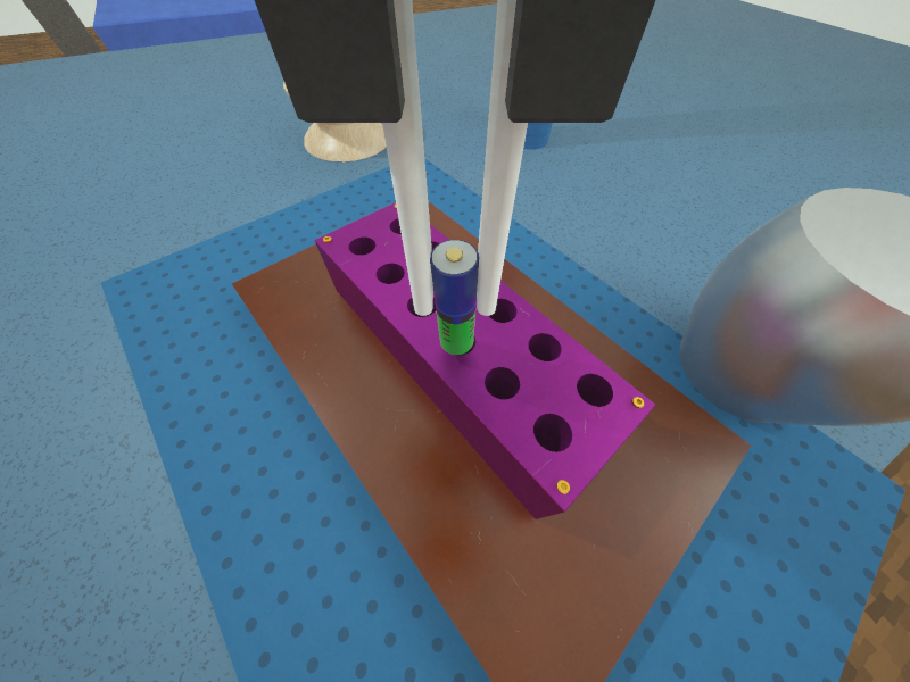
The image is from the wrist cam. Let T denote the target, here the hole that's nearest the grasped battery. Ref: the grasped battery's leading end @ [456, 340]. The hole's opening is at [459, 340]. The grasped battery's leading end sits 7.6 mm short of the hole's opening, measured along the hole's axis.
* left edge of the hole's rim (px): [442, 339]
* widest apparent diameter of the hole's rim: 33 px
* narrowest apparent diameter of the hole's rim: 28 px
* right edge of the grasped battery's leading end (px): [473, 340]
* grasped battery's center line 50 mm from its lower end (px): [454, 256]
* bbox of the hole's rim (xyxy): [442, 327, 475, 355]
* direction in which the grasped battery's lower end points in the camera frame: [0.02, 0.48, 0.88]
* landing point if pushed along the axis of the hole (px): [456, 349]
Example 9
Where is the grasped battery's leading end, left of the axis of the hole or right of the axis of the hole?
left
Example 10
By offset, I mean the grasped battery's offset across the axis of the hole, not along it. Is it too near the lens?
Yes
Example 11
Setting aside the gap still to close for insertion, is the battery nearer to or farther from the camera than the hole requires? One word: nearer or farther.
nearer
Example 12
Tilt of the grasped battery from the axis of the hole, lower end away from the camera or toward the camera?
away
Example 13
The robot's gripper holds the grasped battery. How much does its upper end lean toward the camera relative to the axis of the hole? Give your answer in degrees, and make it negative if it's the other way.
4
